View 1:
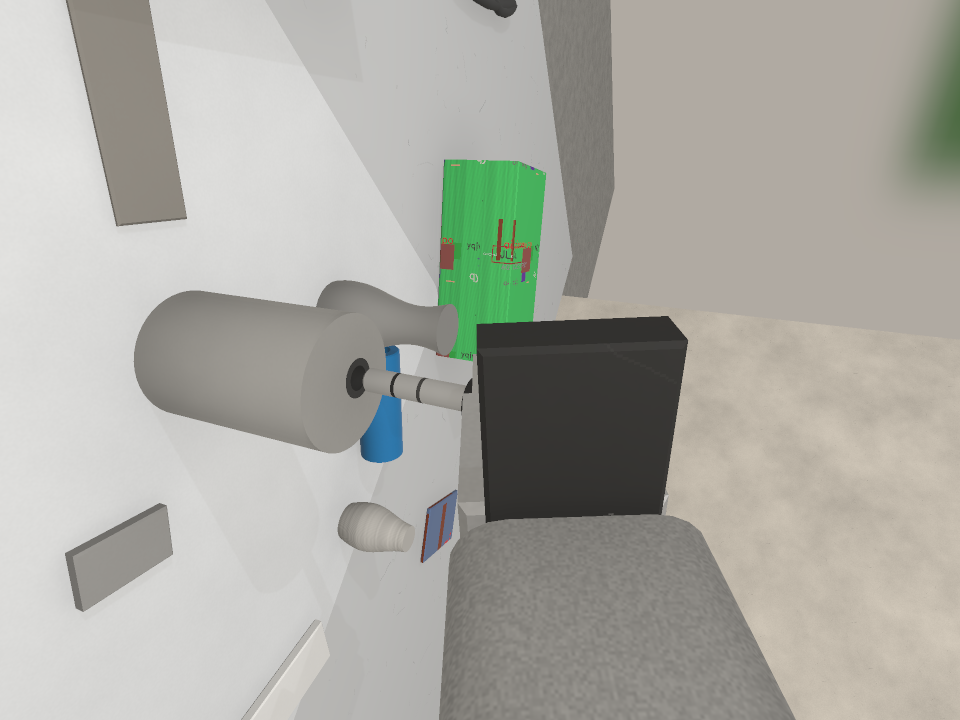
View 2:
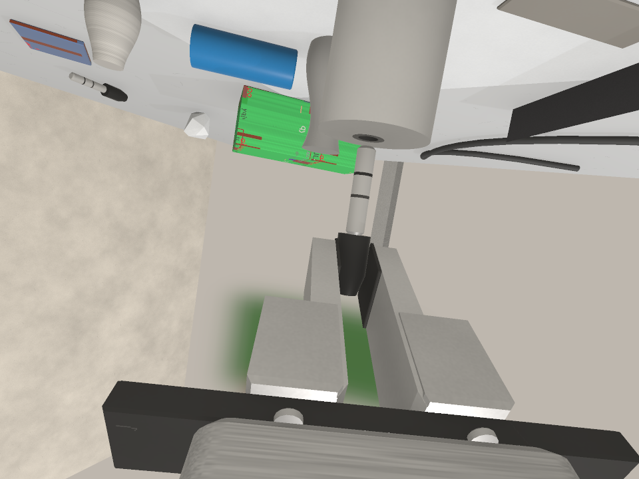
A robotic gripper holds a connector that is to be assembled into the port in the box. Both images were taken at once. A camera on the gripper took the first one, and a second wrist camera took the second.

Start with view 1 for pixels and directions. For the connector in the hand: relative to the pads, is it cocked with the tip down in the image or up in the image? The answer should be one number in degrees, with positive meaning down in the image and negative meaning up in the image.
0
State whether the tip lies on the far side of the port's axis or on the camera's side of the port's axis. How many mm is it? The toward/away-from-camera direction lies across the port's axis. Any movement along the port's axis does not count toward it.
0 mm
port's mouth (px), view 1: (358, 378)
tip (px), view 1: (367, 379)
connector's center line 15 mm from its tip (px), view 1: (417, 389)
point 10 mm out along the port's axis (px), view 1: (391, 384)
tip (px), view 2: (367, 147)
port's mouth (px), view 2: (368, 138)
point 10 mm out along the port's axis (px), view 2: (363, 168)
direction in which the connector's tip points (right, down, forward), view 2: [0.14, -0.99, -0.05]
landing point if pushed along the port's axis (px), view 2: (368, 138)
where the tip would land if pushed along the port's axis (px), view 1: (358, 377)
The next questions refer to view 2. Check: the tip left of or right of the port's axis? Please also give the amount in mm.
0 mm
